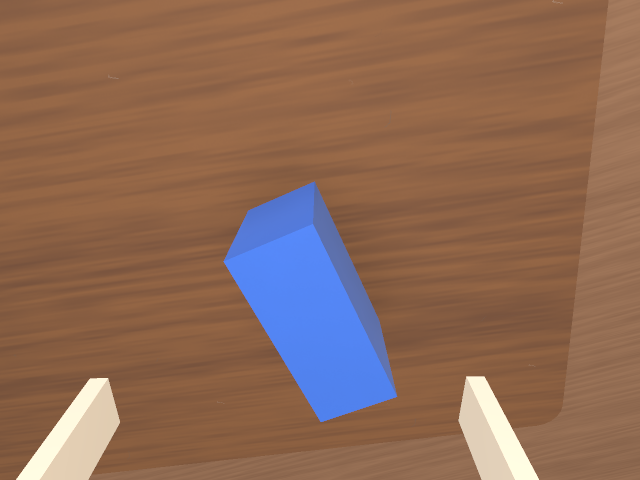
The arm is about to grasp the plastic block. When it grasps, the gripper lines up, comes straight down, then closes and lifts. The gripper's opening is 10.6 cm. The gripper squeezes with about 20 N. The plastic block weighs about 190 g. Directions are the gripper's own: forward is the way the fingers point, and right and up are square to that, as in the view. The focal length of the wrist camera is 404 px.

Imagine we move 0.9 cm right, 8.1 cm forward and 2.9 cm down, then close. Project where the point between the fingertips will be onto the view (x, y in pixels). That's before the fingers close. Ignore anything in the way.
(319, 323)

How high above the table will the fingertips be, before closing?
2.4 cm

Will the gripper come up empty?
No.

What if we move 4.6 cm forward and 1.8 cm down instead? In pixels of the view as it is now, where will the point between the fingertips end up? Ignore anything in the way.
(297, 350)

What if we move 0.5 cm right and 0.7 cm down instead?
(304, 415)
